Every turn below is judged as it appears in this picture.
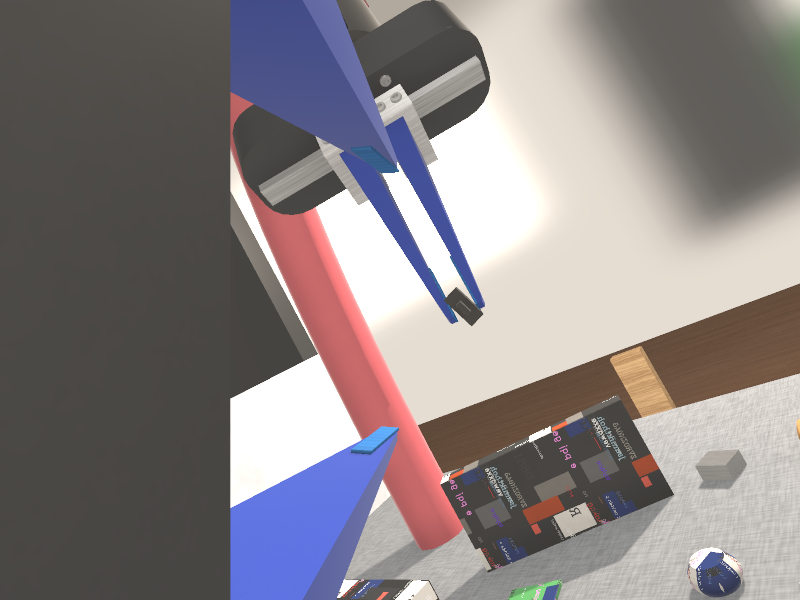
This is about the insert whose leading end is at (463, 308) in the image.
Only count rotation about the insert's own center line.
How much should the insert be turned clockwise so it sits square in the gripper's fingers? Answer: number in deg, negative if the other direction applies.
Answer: 18

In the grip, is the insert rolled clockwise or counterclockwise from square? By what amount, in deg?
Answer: 18 degrees counterclockwise
